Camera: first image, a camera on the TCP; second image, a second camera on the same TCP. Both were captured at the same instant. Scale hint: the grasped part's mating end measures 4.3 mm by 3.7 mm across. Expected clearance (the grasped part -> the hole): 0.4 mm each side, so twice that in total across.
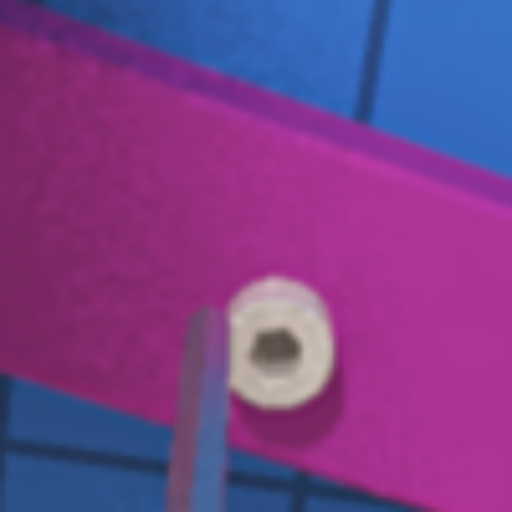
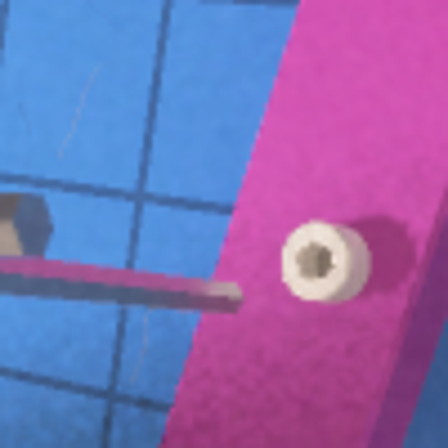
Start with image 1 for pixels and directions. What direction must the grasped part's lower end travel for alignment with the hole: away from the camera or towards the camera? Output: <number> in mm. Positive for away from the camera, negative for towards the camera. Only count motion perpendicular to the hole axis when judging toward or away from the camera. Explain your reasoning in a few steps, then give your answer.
Image 1: tip at (210, 328), hole at (276, 355)
Image 2: tip at (230, 298), hole at (314, 261)
Let g be the gap along the axis, d the offset away from image 1's camera, and s the offset to the right in image 1
s ≈ -5.8 mm
In image 1 it looks -2.0 mm out along the axis: 0.32 g + 0.94 d + 0.05 s = -2.0
In image 2 it looks 9.8 mm out along the axis: 0.44 g - 0.89 d + 0.04 s = 9.8
Solving: g = 11.3 mm, d = -5.7 mm
So: +5.7
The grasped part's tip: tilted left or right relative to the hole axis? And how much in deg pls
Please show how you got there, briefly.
Tip at (210, 328)
30 mm back along its center line: (197, 484)
If it were straight, that would be at (191, 466)
The difference has a component of 7.0 px right
At about 14.53 px/mm, that's 7.0 / 14.53 = 0.5 mm
Its back end leans asin(0.5 / 30) = 1° that way, so its tip points left
So: 1° left
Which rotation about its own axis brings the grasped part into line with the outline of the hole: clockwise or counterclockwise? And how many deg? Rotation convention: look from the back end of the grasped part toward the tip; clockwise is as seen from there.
20° clockwise
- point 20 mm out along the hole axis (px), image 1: (273, 437)
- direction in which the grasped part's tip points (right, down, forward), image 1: [-0.02, -0.51, 0.86]
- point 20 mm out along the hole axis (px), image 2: (239, 250)
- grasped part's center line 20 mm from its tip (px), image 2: (147, 290)
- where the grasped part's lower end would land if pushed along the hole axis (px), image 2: (272, 302)
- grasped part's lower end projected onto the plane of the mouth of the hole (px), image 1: (216, 288)
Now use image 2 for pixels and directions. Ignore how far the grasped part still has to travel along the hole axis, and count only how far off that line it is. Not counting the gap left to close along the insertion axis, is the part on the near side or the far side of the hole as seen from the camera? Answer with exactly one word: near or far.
far
